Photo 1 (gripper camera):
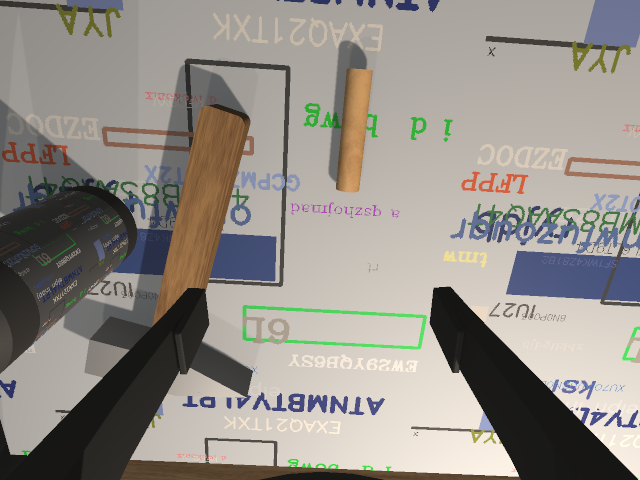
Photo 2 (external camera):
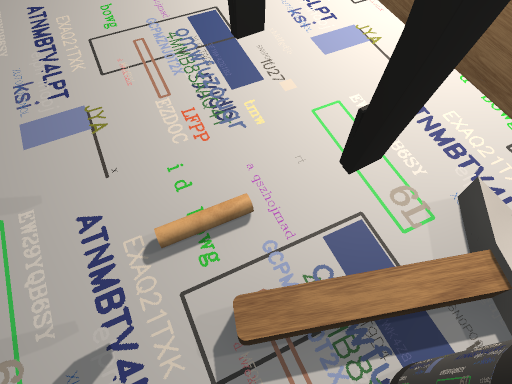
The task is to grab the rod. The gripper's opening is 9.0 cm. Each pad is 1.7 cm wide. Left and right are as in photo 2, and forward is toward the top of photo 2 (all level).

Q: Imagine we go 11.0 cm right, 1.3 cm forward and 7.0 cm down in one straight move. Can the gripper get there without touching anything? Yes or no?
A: Yes
